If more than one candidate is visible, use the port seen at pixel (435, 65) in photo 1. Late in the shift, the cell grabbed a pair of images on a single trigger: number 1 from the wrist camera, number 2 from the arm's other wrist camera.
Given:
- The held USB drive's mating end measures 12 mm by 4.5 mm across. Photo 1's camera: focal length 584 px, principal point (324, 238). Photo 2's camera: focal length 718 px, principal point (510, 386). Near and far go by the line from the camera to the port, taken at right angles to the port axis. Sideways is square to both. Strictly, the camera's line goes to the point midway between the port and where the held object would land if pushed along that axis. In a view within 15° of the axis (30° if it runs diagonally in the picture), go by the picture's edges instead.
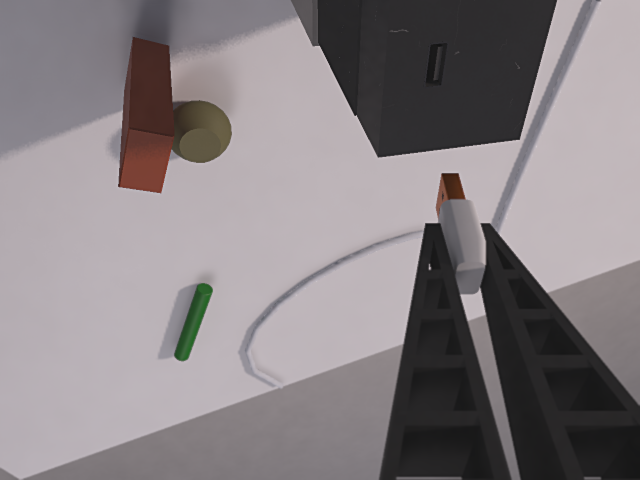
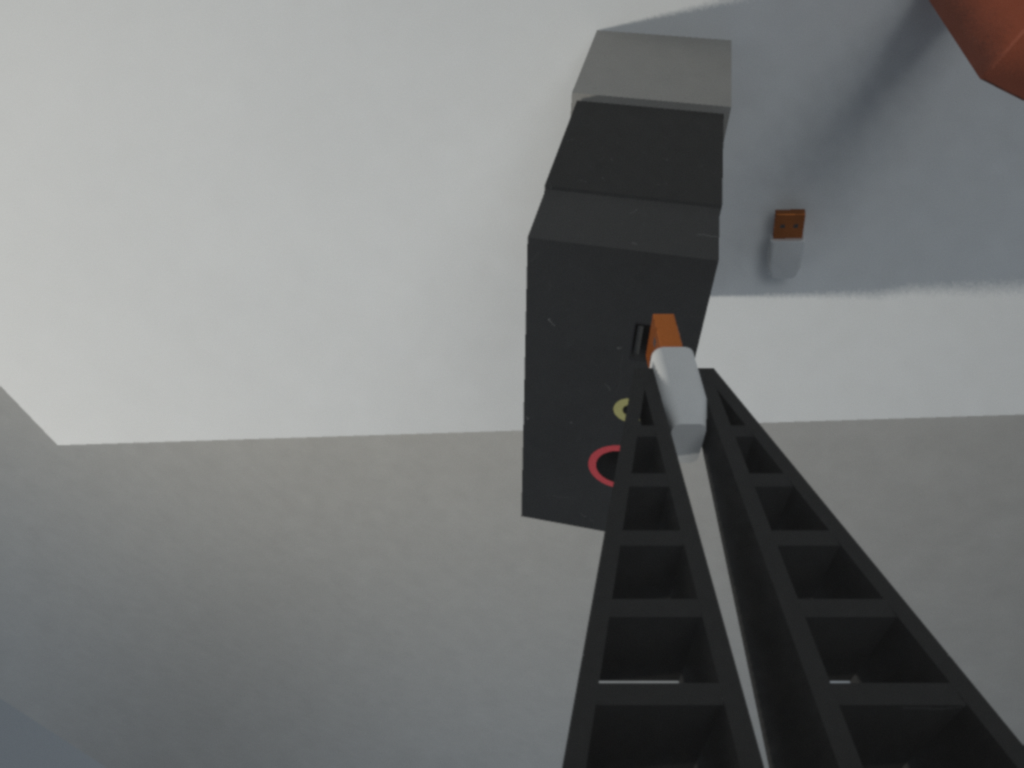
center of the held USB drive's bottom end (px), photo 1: (446, 190)
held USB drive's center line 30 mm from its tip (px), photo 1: (466, 273)
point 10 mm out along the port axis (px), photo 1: (449, 82)
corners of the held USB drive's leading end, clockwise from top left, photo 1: (441, 172), (458, 172), (451, 207), (435, 207)
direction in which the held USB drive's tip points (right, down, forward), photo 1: [0.00, -0.68, 0.73]
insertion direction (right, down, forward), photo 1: [-0.22, -0.66, 0.72]
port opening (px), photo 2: (641, 342)
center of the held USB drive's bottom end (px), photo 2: (659, 335)
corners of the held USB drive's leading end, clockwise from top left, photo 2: (652, 313), (674, 313), (665, 356), (645, 356)
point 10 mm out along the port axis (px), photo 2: (638, 367)
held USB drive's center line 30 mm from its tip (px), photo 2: (683, 436)
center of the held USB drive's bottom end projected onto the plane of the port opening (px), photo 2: (666, 270)
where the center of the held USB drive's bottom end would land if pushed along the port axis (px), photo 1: (415, 140)
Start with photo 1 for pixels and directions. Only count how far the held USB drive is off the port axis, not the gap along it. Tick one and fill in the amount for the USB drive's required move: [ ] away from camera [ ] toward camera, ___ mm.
Toward camera, 17.1 mm
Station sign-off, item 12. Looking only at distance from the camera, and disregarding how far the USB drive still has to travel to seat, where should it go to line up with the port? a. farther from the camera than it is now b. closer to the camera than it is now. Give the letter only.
b
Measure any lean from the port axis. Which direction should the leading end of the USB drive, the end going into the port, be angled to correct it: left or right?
left
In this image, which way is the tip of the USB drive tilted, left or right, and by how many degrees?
Right, 11 degrees
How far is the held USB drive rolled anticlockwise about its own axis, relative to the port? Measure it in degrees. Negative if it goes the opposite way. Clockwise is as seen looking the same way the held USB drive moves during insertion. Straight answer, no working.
0
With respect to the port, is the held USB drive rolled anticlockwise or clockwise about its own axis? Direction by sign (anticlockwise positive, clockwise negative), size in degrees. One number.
0
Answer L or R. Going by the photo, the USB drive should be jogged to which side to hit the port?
R
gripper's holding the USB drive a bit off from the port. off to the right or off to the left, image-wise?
to the left
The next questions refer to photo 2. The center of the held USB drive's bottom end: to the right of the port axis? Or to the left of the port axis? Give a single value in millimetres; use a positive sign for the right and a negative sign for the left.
3.9
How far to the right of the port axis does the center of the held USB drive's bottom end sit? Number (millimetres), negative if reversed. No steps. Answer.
3.9
